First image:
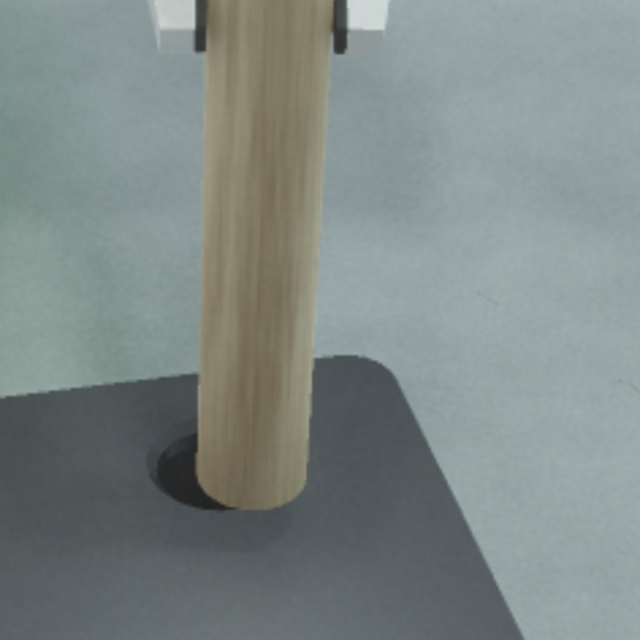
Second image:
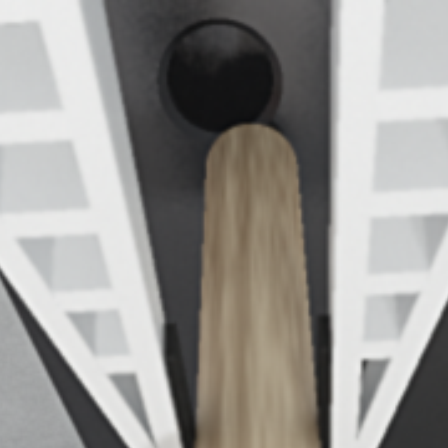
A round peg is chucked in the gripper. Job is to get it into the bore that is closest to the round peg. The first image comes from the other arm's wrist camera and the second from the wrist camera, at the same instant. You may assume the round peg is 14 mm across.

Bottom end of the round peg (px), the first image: (251, 473)
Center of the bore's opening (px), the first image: (217, 462)
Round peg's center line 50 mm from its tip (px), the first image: (264, 142)
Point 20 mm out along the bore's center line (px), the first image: (220, 344)
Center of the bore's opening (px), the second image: (220, 84)
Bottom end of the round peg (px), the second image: (251, 168)
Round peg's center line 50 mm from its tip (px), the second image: (255, 353)
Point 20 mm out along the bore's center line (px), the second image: (218, 142)
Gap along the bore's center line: 7.1 mm
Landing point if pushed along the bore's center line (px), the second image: (251, 148)
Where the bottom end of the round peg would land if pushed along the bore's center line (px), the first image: (249, 514)
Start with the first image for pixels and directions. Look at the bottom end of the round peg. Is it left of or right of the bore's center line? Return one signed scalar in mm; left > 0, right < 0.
-4.5
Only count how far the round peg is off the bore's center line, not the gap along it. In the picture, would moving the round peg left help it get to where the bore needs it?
Yes
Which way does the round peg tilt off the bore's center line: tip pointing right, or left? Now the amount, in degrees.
0°
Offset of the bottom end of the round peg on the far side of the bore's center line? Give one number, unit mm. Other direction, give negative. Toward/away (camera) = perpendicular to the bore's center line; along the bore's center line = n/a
-10.1
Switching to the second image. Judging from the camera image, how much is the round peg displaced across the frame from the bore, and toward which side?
4.8 mm toward the right
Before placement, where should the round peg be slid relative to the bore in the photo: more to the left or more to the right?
It should be slid more to the left.
